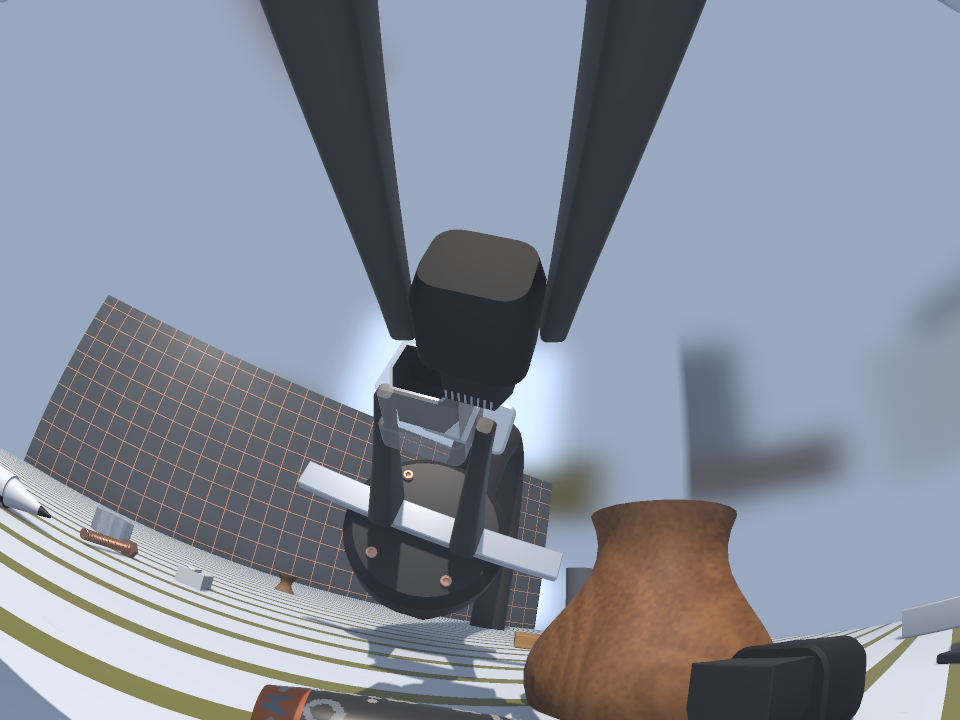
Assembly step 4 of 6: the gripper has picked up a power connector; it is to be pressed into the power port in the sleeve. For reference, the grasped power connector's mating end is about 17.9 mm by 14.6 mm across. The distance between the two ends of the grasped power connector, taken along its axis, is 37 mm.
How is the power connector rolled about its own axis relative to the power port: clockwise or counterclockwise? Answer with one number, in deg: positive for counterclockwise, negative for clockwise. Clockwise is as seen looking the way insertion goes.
0.7
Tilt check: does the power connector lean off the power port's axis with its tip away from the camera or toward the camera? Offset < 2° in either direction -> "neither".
away
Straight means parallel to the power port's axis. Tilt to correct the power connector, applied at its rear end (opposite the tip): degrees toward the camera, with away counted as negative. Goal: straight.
-9.6°
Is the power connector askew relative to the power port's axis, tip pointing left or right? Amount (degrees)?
right, 0.9°
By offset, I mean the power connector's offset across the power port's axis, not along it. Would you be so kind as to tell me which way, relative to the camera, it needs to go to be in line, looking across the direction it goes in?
Away from the camera
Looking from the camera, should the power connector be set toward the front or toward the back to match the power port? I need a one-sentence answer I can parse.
It should be set toward the back.
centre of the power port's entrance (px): [427, 371]
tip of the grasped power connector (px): [477, 379]
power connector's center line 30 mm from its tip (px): [478, 290]
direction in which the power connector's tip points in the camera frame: [0.00, 0.58, 0.82]
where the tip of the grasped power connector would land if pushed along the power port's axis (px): [477, 389]
